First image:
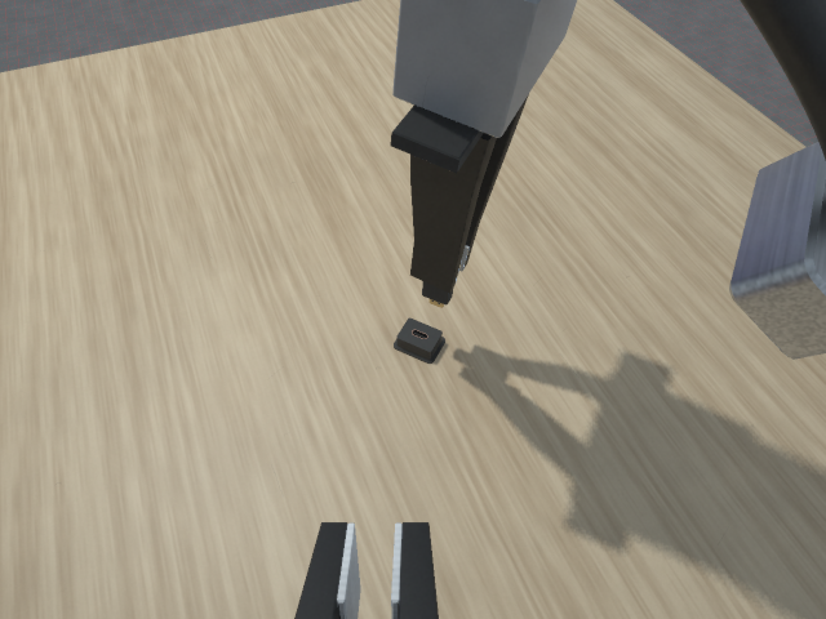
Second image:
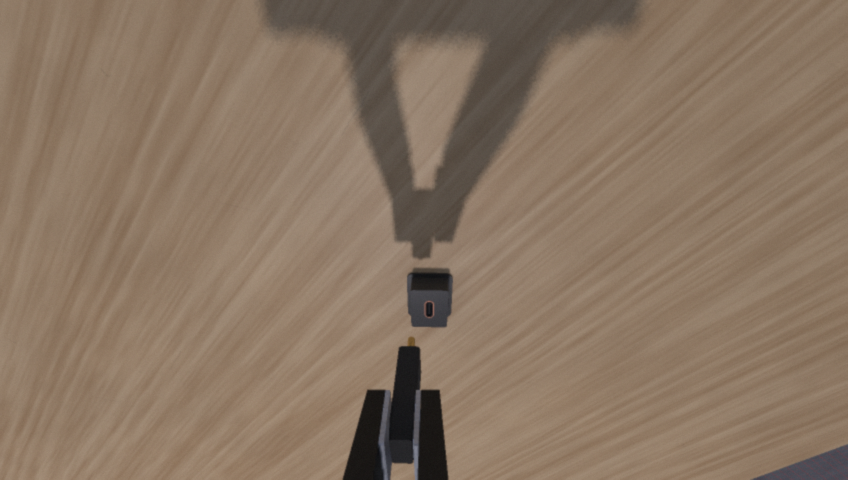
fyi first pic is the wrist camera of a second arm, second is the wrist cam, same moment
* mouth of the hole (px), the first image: (419, 334)
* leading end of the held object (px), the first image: (436, 304)
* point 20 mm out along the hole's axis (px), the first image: (420, 312)
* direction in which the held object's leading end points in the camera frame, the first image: [-0.02, 0.61, 0.79]
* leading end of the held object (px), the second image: (411, 343)
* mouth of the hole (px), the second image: (429, 309)
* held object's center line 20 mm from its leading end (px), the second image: (407, 391)
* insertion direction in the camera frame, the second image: [0.02, -0.57, 0.82]
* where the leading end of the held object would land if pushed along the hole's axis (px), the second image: (415, 297)
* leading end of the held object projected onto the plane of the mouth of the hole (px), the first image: (434, 331)
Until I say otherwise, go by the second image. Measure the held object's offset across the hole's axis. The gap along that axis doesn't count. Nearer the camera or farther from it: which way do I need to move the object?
Farther from it.
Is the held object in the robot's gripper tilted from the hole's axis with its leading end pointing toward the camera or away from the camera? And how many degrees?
away, 1°
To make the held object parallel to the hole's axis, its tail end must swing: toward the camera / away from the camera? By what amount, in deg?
away, 1°
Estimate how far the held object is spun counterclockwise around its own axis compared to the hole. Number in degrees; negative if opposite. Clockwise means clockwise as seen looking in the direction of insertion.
+1
